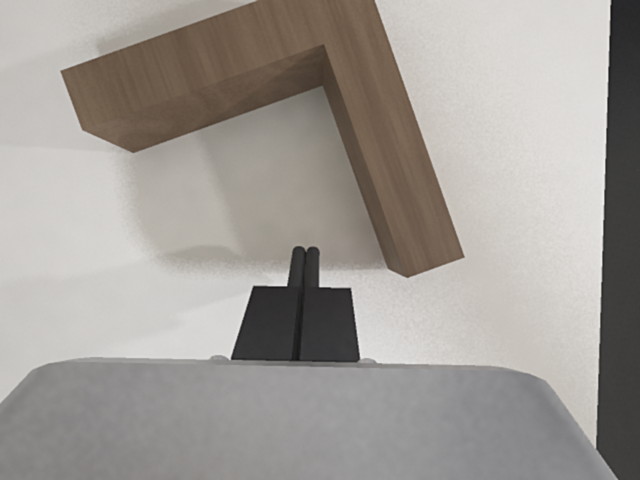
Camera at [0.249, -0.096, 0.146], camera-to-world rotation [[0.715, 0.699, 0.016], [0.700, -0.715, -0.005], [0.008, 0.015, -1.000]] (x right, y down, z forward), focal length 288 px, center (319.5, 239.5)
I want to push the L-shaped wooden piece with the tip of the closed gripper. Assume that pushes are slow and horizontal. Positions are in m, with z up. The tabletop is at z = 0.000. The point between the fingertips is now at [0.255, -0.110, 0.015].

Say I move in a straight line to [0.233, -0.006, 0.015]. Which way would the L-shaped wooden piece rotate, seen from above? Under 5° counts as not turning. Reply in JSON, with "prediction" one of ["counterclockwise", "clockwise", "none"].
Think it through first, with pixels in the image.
The push goes from [306, 265] to [432, 68].
In the image, it goes mostly up.
The center of mass is at [300, 110].
The push's line passes right of the center of mass.
Pushing up, right of the center of mass, turns it counterclockwise.
Answer: {"prediction": "counterclockwise"}
